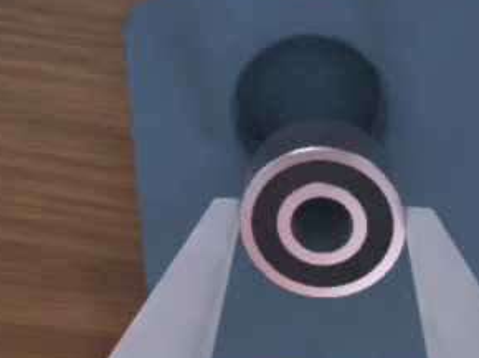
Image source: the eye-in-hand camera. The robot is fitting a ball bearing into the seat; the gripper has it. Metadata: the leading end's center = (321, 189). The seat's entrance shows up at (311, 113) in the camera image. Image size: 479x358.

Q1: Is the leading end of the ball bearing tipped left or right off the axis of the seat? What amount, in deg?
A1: Right, 3°
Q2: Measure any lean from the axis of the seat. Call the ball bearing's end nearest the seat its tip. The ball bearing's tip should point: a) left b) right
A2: a
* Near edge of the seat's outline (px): (301, 37)
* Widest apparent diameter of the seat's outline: 155 px
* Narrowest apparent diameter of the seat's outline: 148 px
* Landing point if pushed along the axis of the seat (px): (320, 185)
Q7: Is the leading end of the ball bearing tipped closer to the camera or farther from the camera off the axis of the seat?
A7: Closer
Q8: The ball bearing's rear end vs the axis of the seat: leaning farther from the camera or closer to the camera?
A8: Farther
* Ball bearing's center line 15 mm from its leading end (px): (321, 223)
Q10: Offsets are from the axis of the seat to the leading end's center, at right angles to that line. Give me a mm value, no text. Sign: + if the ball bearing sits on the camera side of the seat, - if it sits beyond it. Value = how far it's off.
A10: -18.5
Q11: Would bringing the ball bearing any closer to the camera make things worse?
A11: No
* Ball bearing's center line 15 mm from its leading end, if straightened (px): (325, 218)
